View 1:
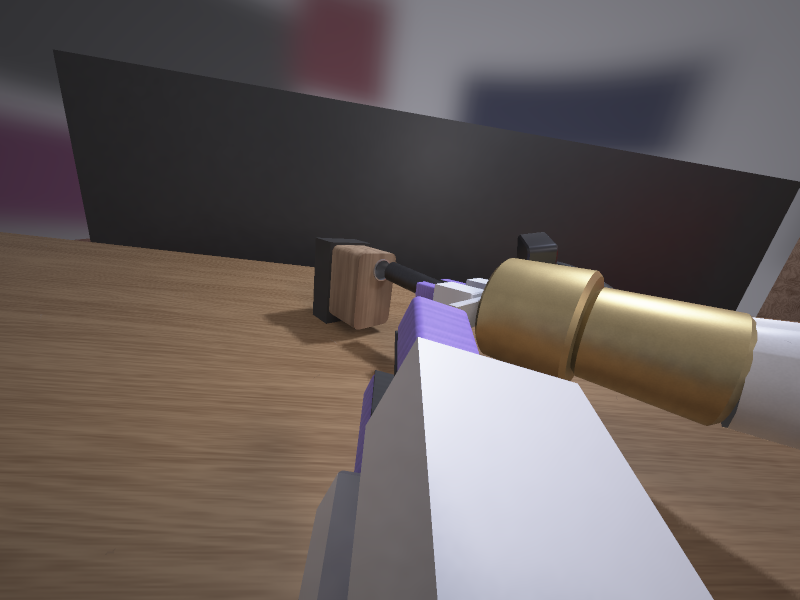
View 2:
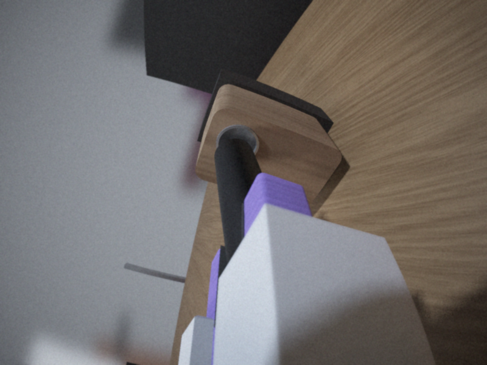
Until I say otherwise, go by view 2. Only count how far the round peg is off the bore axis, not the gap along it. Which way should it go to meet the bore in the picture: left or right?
Right
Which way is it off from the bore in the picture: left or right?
Left
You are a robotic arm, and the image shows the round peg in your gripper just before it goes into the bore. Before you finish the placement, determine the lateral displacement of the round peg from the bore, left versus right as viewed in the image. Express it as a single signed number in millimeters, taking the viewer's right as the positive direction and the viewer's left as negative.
-1.9 mm
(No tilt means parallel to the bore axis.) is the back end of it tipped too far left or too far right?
right
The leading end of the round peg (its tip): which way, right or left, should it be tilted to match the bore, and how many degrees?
Right, 7°
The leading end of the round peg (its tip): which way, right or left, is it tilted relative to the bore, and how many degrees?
Left, 7°
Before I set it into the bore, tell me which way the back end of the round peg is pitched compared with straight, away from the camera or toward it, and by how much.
Toward the camera by 2°
